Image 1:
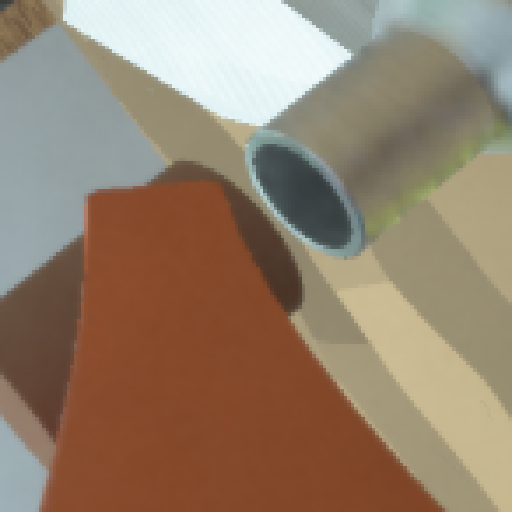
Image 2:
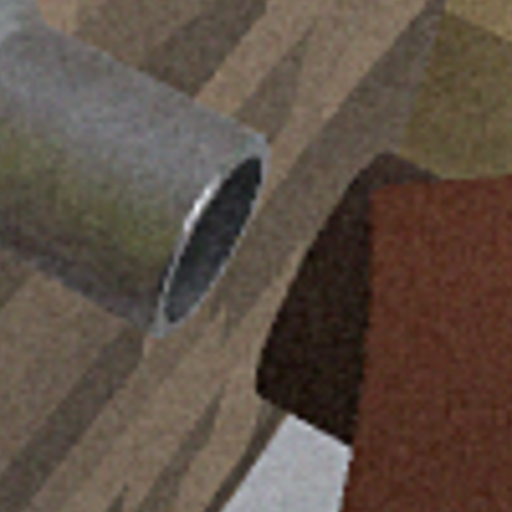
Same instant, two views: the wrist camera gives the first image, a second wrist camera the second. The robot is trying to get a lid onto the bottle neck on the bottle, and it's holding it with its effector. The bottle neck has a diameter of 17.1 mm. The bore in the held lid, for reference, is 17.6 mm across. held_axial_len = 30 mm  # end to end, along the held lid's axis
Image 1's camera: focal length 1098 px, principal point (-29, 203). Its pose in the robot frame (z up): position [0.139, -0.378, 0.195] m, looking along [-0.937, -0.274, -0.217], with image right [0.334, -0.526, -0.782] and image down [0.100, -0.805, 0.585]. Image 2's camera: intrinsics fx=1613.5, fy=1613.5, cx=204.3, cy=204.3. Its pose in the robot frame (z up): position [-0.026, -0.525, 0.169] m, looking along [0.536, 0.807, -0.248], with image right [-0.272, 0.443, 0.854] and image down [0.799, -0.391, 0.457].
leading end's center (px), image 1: (233, 235)
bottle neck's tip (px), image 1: (300, 196)
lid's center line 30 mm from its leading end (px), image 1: (17, 410)
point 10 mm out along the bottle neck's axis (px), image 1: (233, 251)
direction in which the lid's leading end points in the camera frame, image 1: [0.78, -0.58, 0.22]
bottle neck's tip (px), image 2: (214, 239)
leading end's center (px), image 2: (322, 273)
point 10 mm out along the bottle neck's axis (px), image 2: (331, 302)
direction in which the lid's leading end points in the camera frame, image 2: [-0.85, -0.46, 0.25]
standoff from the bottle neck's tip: 8.4 mm
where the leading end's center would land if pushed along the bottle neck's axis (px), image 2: (224, 220)
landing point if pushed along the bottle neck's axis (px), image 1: (289, 190)
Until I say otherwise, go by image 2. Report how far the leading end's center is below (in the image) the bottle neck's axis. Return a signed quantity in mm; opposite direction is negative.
-1.6
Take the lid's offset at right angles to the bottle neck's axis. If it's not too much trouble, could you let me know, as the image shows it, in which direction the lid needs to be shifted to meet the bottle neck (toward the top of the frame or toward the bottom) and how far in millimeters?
Toward the bottom of the frame, 1.6 mm
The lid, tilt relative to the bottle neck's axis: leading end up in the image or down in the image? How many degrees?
0.0°
